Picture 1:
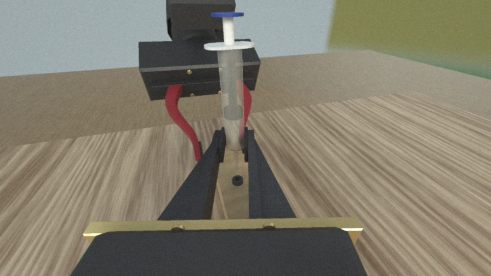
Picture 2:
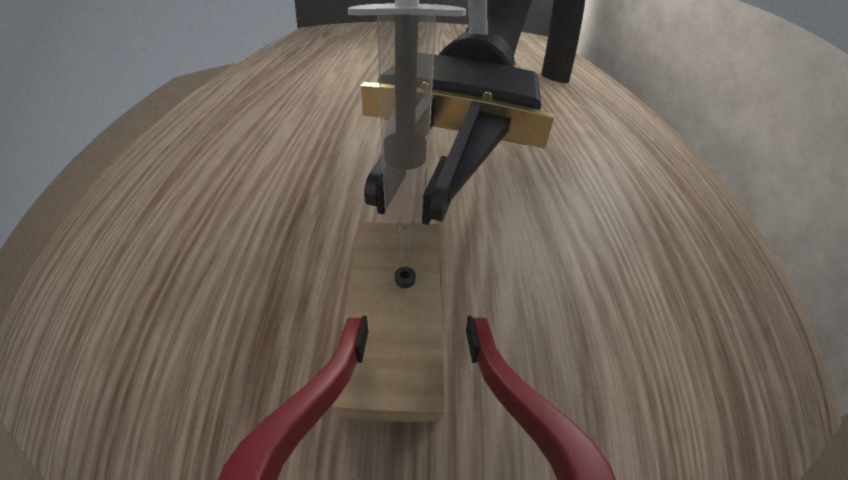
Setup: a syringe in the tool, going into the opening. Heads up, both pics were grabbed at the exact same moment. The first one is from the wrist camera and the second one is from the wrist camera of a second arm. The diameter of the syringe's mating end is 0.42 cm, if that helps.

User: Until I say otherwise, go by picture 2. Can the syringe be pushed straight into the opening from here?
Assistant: Yes. It's lined up and straight, so slide it straight in.
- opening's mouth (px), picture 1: (237, 178)
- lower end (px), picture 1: (236, 168)
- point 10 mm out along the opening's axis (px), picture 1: (236, 169)
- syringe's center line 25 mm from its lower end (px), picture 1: (235, 143)
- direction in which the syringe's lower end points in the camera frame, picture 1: [0.01, 0.83, 0.56]
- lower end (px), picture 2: (405, 258)
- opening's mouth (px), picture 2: (405, 274)
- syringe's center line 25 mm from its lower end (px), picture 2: (405, 213)
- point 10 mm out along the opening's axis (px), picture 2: (405, 260)
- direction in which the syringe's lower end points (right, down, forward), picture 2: [-0.03, 0.69, 0.72]
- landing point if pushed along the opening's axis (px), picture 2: (405, 274)
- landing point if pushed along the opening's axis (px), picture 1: (237, 178)
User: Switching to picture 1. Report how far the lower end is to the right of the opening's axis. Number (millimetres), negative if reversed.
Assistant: 0.0
